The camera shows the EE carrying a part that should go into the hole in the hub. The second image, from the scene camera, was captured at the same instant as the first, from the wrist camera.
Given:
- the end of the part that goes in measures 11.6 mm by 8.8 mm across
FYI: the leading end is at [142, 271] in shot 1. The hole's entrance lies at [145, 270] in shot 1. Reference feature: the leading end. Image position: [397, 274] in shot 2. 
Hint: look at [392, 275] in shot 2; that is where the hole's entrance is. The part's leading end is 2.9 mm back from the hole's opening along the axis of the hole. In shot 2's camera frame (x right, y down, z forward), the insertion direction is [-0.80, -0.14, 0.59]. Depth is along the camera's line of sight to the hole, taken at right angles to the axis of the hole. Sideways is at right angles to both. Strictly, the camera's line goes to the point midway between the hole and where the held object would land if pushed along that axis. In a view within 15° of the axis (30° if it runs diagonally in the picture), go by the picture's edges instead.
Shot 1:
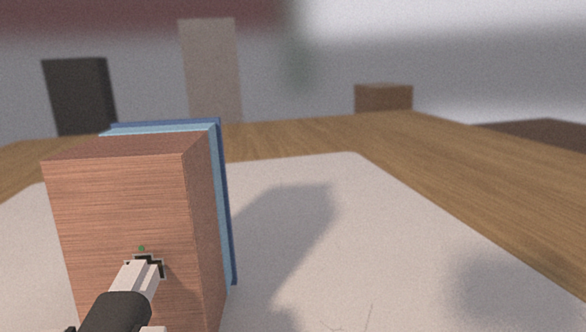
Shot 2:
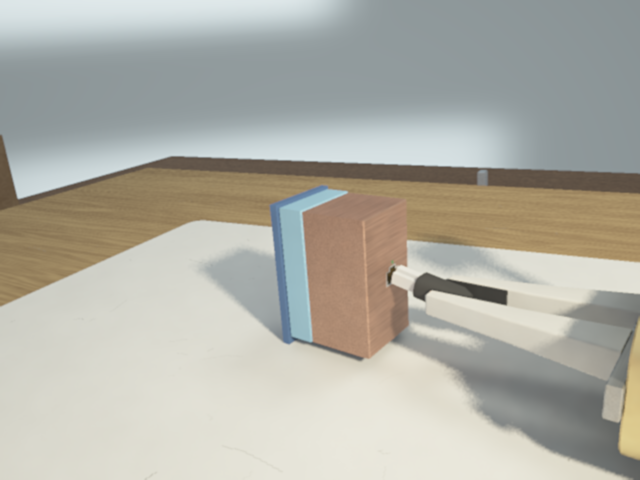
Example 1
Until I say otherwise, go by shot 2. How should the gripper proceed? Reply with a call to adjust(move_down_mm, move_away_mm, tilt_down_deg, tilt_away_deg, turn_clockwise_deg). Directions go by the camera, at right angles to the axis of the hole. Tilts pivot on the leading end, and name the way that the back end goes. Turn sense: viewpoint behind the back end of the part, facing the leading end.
adjust(1.2, 0.4, -10, -4, -2)
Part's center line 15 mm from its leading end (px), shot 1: [125, 306]
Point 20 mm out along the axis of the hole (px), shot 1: [121, 306]
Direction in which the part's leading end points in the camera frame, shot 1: [-0.01, -0.45, 0.89]
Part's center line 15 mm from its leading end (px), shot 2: [419, 284]
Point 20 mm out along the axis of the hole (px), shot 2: [423, 282]
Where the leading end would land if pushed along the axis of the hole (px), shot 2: [392, 273]
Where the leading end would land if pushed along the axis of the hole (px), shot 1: [145, 267]
